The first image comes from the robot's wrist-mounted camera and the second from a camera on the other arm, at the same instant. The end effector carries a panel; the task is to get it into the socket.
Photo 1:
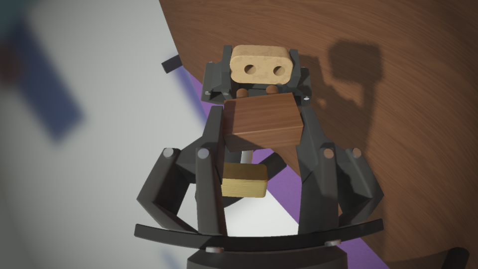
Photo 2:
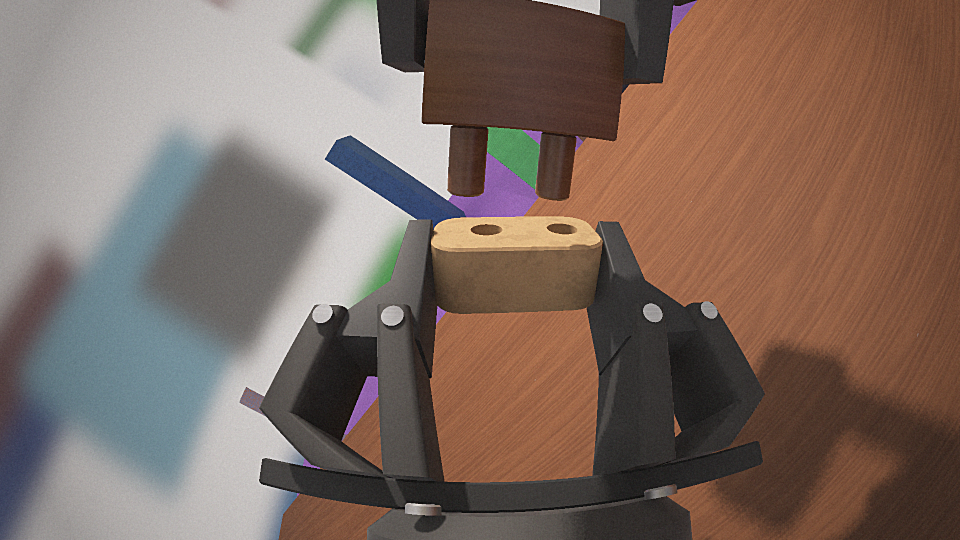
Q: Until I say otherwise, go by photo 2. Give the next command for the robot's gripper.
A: Tilt the panel's tail end 4° left and 3° towards the camera, pivoting on its leading end. Turn it 8° clockwise, as seen from its tail end. Shift the panel 3.7 mm right and 9.7 mm away from the camera. Then guide it straight in.

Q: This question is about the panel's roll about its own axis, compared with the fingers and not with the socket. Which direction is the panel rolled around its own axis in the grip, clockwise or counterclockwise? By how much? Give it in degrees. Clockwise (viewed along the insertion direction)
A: 8° counterclockwise
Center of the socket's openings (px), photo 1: (264, 70)
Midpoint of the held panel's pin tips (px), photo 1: (256, 90)
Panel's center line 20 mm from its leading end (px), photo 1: (260, 111)
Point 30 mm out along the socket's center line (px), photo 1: (267, 99)
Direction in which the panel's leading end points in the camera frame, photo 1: [-0.02, -0.78, 0.62]
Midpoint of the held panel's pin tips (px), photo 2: (510, 195)
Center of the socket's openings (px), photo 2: (524, 228)
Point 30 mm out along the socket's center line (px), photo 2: (527, 109)
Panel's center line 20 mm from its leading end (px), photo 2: (518, 103)
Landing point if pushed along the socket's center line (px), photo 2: (509, 243)
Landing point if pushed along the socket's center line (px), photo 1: (256, 80)
